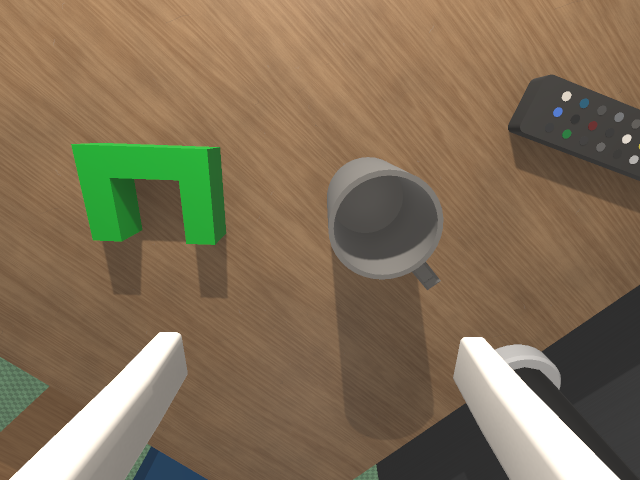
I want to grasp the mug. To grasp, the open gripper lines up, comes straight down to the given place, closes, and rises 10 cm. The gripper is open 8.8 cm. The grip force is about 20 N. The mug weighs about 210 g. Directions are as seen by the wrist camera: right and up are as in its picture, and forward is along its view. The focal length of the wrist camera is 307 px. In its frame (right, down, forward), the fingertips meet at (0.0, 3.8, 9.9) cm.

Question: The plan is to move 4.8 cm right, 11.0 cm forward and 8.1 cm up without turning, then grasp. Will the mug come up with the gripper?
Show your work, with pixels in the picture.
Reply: Open fingertips: (325, 175) and (454, 177)
Their height above the table: 7.1 cm
Way in: clear.
The fingers overlap it by 2.3 cm from their tips.
They meet a corner or a slope.
That's too steep for friction to hold.
Answer: No

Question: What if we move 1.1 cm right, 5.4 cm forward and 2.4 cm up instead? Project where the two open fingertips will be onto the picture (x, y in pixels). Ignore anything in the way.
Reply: (255, 266) and (431, 269)

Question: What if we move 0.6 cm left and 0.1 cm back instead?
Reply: (163, 356) and (438, 360)

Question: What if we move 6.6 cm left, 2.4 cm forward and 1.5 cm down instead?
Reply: (46, 369) and (264, 373)

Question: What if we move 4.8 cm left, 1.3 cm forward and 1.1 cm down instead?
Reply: (69, 371) and (309, 375)

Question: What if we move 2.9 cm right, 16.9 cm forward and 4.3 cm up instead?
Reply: (302, 233) and (403, 235)

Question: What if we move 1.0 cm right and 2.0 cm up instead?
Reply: (216, 292) and (488, 296)

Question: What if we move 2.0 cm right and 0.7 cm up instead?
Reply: (246, 334) and (519, 339)

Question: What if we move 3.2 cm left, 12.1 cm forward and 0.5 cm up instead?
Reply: (214, 284) and (337, 286)
